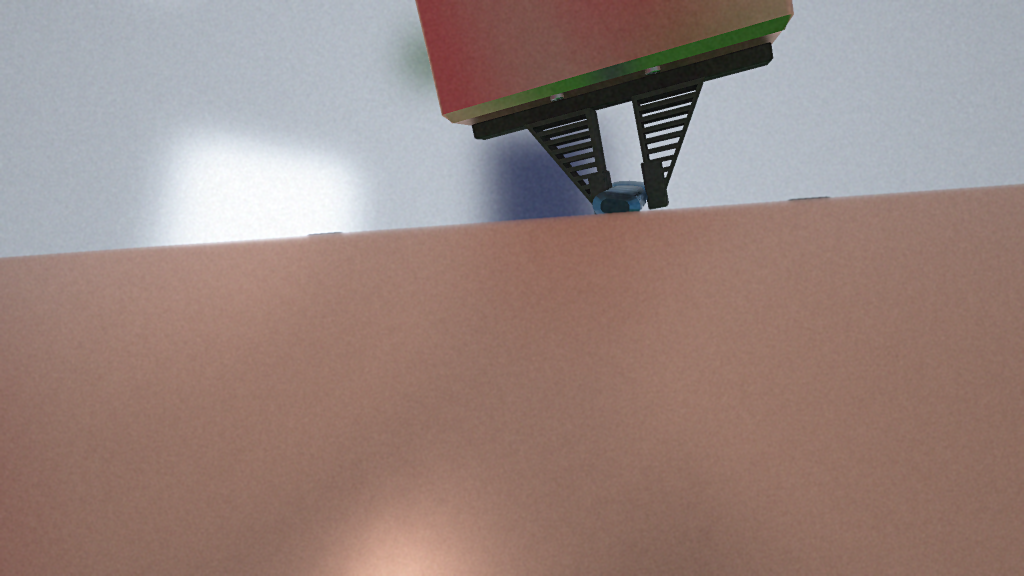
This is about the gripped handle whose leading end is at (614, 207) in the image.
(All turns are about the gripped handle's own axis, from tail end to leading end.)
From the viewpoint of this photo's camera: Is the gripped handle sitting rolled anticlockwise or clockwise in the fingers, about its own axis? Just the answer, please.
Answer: clockwise
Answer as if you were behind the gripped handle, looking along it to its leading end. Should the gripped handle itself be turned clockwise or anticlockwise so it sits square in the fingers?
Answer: clockwise
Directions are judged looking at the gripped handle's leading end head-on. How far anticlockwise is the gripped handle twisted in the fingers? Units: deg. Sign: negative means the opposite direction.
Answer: -19
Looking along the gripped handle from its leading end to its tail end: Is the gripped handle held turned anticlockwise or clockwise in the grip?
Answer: clockwise
